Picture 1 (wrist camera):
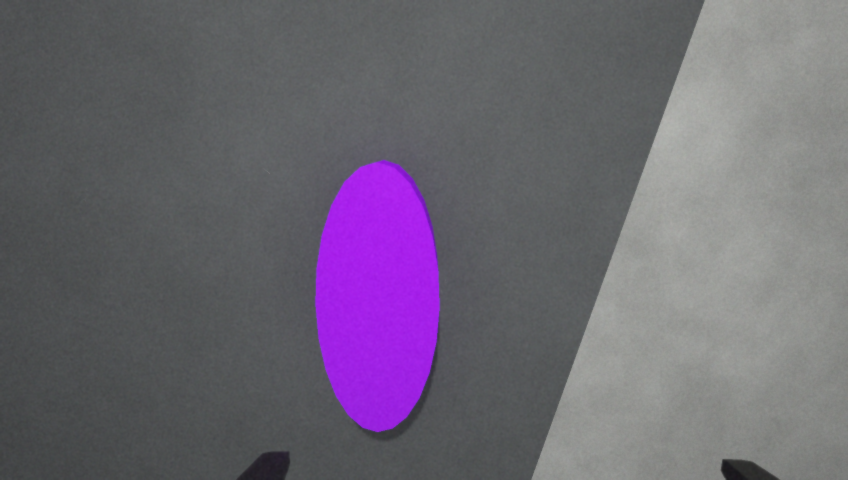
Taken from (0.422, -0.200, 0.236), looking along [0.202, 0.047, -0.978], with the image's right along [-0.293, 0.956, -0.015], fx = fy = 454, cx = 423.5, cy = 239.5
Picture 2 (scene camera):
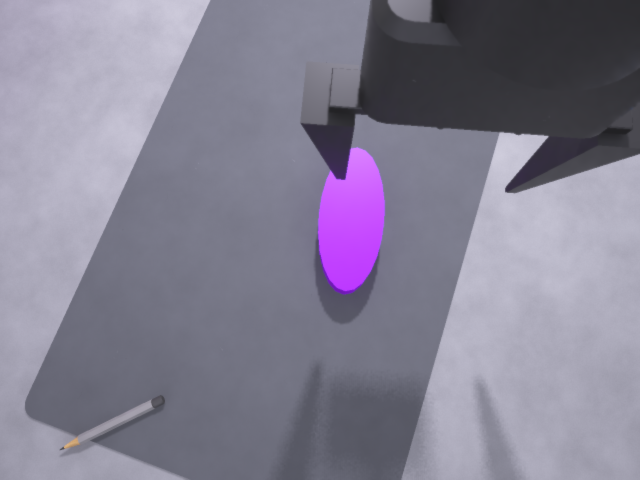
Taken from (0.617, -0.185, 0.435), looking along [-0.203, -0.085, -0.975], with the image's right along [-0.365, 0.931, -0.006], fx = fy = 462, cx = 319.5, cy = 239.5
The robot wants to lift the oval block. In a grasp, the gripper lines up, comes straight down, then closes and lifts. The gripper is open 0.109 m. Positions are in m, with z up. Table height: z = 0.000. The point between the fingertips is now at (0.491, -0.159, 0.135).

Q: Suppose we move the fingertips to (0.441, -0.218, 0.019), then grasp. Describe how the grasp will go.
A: It slips out as the fingers close.
